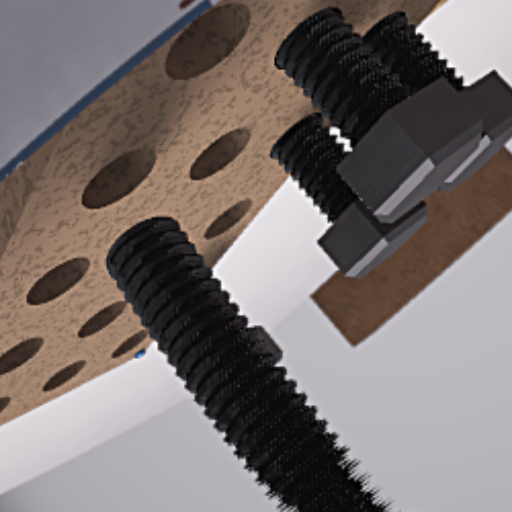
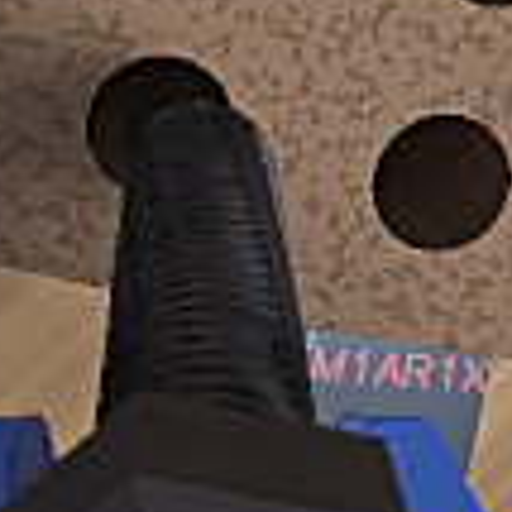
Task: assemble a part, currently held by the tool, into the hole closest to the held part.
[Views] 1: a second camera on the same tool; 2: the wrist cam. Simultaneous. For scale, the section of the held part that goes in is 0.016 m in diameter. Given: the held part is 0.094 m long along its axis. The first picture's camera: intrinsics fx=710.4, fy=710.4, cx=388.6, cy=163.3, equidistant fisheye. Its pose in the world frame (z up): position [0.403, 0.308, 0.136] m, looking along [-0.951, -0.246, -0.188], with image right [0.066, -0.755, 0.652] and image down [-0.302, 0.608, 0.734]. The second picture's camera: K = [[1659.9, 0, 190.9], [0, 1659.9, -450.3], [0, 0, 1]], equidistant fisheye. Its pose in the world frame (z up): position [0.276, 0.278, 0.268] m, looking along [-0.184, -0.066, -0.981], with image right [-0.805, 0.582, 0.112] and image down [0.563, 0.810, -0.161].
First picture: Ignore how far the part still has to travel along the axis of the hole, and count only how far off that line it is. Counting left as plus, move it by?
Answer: -3.7 mm
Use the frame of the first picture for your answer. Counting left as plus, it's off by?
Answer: 3.7 mm
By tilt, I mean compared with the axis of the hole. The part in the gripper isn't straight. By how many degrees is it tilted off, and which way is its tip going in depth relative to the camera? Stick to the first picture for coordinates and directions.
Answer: 9°, tip away from the camera
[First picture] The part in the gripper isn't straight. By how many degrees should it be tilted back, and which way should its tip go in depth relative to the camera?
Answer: 9°, tip toward the camera
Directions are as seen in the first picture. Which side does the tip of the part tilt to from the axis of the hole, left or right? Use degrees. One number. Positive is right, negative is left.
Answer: +2
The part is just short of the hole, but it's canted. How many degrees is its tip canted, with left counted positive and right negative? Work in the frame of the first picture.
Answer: -2°
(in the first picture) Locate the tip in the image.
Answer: [140, 243]
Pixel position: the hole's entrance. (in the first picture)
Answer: [119, 179]
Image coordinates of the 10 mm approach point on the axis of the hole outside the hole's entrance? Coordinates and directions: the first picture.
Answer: [149, 221]
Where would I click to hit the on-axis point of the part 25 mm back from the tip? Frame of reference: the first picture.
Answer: [217, 354]
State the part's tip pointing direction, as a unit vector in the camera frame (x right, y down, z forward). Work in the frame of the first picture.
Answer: [-0.64, -0.69, 0.34]
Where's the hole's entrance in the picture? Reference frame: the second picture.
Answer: [160, 127]
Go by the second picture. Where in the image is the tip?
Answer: [201, 169]
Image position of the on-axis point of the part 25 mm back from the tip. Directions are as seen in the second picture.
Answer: [203, 253]
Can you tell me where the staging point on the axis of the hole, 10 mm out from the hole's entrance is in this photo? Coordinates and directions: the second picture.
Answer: [169, 144]
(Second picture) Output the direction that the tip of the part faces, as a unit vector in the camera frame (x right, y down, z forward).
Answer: [0.00, 0.05, 1.00]
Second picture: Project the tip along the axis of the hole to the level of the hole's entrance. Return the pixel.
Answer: [189, 147]
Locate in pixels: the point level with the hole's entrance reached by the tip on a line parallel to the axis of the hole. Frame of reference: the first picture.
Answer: [105, 193]
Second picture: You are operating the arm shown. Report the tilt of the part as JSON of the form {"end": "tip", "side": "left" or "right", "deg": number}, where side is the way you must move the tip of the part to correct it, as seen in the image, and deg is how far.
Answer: {"end": "tip", "side": "left", "deg": 6}
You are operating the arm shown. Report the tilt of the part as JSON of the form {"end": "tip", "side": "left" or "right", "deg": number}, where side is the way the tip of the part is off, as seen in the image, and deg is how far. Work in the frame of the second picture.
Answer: {"end": "tip", "side": "right", "deg": 6}
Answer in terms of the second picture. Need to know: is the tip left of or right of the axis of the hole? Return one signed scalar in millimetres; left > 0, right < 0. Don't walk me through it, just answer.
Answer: -3.2
